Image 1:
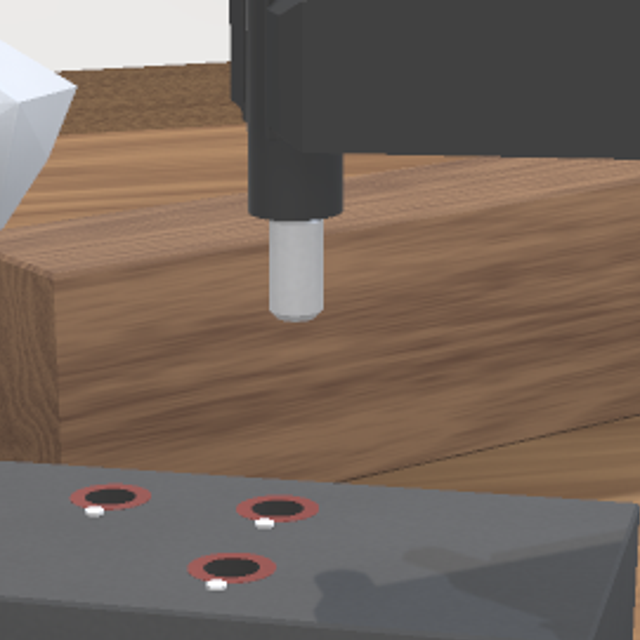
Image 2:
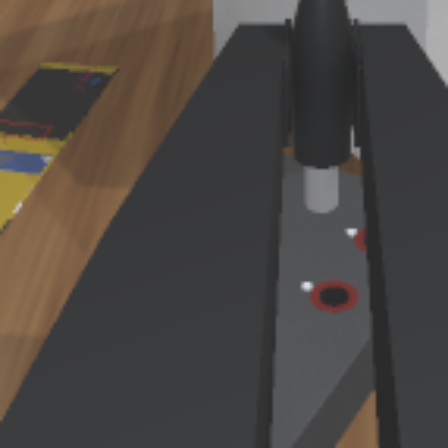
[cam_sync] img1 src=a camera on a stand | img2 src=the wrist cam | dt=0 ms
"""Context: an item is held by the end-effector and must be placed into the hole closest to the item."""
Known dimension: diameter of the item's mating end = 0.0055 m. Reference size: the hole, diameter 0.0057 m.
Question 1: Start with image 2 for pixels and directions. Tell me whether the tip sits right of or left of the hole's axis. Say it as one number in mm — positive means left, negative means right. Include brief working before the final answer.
Tip at (321, 206), hole at (334, 296)
Gap along the axis ≈ 21.6 mm
Pushed straight in, it lands at (321, 301)
Its miss has a component of 13.1 px left
Scale that way ≈ 5.46 px/mm
Offset = 13.1 / 5.46 = 2.4 mm
=> +2.4
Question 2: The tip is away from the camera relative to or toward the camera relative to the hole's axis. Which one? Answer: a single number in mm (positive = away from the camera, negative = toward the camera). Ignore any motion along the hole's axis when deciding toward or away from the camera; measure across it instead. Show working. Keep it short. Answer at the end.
Image 2: tip at (321, 206), hole at (334, 296)
Image 1: tip at (296, 317), hole at (277, 508)
Let g be the gap along the axis, d the offset away from image 2's camera, and s the offset to the right in image 2
s ≈ -2.4 mm
In image 2 it looks 15.2 mm out along the axis: 0.75 g + 0.66 d + 0.01 s = 15.2
In image 1 it looks 2.1 mm across the axis (right is positive): -0.98 d - 0.21 s = 2.1
Solving: g = 21.7 mm, d = -1.6 mm
=> -1.6
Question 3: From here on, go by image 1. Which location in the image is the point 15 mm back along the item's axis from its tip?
(295, 171)
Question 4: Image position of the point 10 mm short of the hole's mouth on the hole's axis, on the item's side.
(277, 419)
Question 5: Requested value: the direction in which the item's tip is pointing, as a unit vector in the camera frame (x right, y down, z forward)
[0.03, 0.92, 0.40]
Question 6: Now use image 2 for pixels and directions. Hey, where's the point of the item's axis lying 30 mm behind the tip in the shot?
(322, 49)
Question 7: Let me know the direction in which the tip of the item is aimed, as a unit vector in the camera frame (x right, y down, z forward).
[0.00, 0.90, 0.44]
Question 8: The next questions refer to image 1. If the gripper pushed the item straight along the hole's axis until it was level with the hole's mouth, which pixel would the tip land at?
(297, 514)
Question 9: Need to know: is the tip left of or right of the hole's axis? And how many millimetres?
right, 2.1 mm
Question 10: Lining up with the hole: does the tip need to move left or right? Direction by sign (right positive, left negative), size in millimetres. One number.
-2.1
